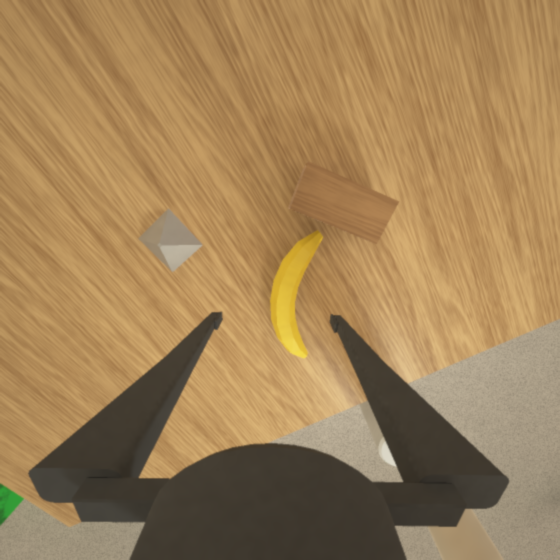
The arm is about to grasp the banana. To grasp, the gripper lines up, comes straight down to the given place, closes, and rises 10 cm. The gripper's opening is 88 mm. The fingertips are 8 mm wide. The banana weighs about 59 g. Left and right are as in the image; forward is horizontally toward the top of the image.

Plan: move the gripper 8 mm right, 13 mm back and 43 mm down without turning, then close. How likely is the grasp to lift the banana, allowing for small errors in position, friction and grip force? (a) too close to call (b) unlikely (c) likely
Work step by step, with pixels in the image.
Open fingertips: (241, 307) and (326, 309)
Their height above the table: 31 mm
Way in: clear.
Between the pads: nothing. They close 7 mm short of it.
Answer: b

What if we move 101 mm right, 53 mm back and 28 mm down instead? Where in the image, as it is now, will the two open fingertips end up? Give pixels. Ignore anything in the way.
(332, 349) and (418, 351)

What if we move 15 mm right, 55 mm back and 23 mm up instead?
(239, 390) and (349, 392)

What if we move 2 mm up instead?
(222, 316) and (330, 319)

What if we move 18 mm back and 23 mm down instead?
(230, 321) and (323, 323)
